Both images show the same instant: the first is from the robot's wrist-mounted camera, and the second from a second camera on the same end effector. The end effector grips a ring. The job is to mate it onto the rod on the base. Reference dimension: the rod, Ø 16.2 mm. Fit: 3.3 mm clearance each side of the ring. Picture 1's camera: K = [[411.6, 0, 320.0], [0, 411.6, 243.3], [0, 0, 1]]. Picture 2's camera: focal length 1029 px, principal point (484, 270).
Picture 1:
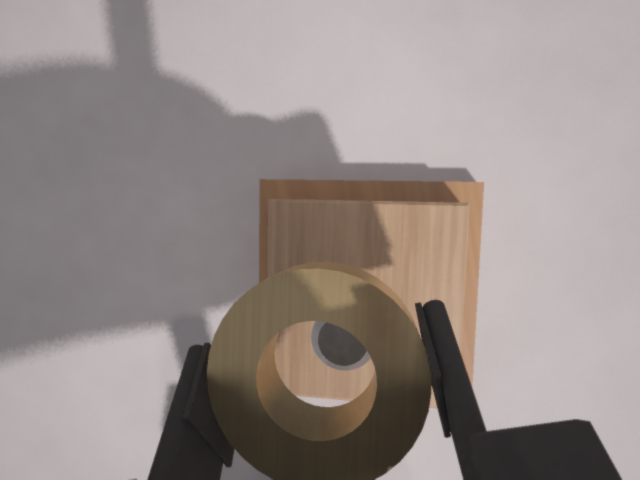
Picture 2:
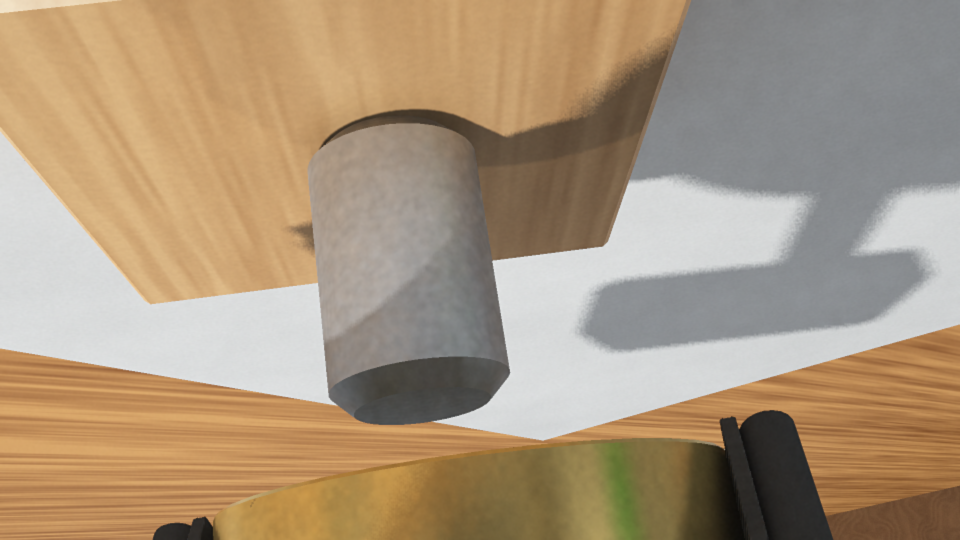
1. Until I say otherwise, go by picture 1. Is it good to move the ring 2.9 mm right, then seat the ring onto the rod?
Not yet. Swing the ring's rear end 3° farther from the camera, pivoting on its leading end. Then make that move, and guide it straight on.
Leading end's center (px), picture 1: (324, 356)
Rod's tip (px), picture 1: (342, 341)
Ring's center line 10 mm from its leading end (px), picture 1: (318, 372)
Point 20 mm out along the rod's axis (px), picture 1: (333, 374)
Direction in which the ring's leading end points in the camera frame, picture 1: [0.13, -0.05, 0.99]
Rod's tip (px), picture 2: (422, 407)
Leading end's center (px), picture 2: (472, 490)
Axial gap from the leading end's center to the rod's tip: 7.9 mm
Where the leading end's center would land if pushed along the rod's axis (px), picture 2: (460, 398)
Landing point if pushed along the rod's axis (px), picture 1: (329, 344)
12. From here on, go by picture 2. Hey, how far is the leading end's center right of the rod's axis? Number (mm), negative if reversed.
+3.3
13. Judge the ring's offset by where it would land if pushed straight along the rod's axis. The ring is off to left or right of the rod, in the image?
Right
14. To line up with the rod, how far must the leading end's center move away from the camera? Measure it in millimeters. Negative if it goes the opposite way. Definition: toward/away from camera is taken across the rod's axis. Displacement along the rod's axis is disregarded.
+1.0
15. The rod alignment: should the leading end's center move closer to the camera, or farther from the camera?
Farther
